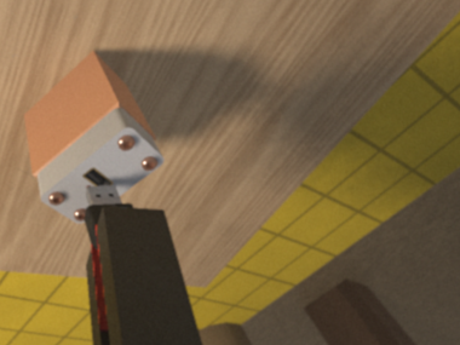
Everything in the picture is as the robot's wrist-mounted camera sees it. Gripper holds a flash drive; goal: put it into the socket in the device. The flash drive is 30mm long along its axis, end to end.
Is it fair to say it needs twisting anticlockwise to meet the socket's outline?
No

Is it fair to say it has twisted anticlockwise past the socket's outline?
Yes

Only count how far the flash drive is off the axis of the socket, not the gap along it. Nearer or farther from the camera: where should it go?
nearer

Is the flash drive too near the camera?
No
